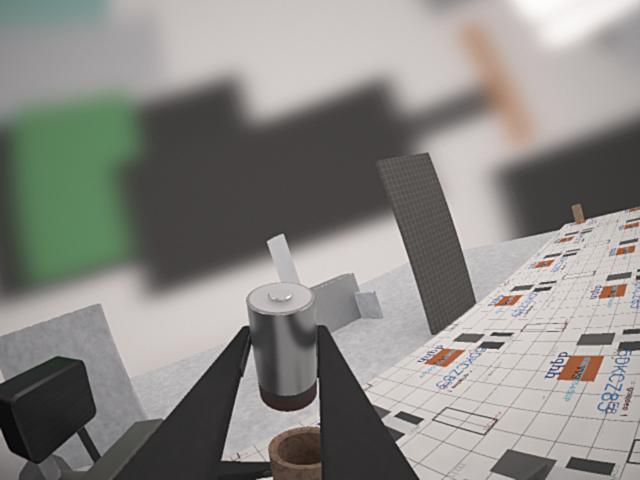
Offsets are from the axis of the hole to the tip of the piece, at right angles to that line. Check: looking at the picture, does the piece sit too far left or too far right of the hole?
Too far left
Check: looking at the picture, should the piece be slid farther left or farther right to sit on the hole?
Farther right
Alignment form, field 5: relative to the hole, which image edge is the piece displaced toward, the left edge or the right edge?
Left edge
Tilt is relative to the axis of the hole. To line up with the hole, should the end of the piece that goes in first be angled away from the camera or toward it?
toward
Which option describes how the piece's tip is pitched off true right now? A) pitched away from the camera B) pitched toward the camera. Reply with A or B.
A
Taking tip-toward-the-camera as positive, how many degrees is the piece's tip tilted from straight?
-19 degrees
